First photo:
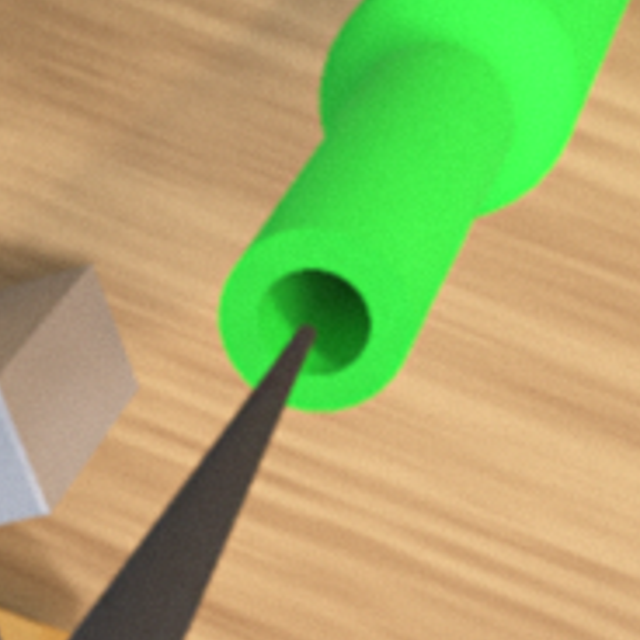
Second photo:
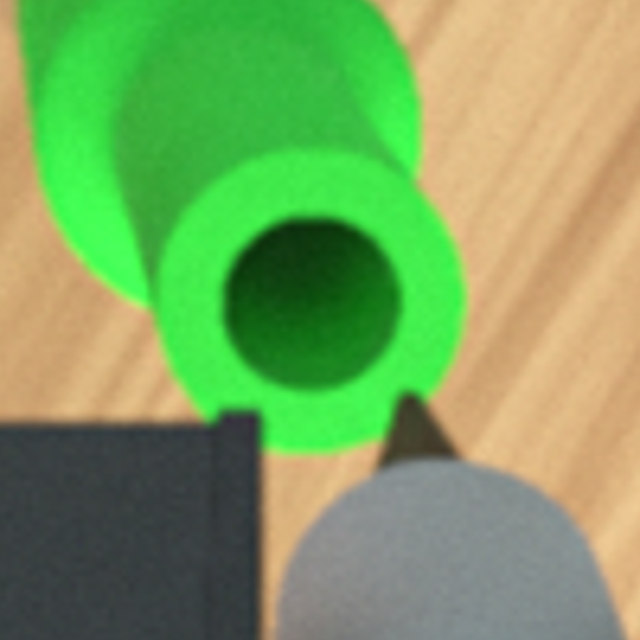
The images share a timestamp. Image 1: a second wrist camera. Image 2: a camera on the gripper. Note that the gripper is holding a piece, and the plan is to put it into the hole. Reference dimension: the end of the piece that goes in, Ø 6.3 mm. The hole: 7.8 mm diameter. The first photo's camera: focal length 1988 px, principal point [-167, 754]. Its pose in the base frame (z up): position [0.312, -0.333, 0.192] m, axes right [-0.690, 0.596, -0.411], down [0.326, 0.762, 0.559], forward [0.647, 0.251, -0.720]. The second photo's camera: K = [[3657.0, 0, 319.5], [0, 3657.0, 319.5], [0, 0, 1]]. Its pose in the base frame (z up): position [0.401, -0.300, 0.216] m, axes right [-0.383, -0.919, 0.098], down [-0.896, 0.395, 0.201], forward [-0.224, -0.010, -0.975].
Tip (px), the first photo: [306, 333]
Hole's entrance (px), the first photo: [313, 322]
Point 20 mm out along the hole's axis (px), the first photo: [235, 456]
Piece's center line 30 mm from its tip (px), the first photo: [144, 615]
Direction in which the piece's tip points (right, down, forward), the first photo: [0.44, -0.64, 0.63]
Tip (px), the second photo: [409, 404]
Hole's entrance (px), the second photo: [311, 303]
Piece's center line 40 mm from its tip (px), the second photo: [442, 620]
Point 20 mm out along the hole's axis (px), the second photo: [363, 410]
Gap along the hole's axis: 9.3 mm
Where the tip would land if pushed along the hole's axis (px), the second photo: [382, 355]
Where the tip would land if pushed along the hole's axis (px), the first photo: [340, 276]

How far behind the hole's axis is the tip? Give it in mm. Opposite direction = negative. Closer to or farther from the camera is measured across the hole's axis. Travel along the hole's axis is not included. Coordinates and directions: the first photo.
-3.8

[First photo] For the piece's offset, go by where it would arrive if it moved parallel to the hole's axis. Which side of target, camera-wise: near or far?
Near.

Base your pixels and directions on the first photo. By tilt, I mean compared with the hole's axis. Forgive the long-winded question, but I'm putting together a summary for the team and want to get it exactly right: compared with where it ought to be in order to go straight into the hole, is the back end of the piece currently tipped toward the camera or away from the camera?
Away

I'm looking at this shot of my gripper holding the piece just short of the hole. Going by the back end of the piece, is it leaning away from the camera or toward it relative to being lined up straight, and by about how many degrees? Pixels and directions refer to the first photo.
Away from the camera, 7°
